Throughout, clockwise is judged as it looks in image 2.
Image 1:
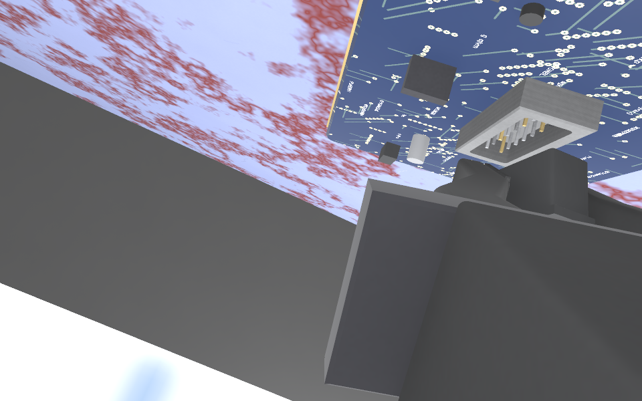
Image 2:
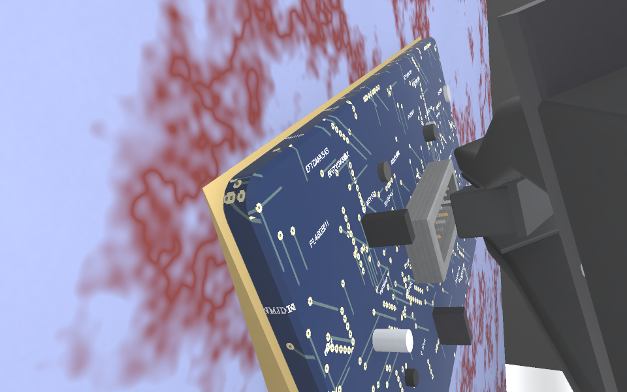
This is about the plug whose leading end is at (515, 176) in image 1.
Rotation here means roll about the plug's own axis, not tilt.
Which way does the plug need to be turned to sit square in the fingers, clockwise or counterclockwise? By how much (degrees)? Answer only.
counterclockwise, 17°
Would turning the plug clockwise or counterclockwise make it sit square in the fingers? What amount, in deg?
counterclockwise, 17°
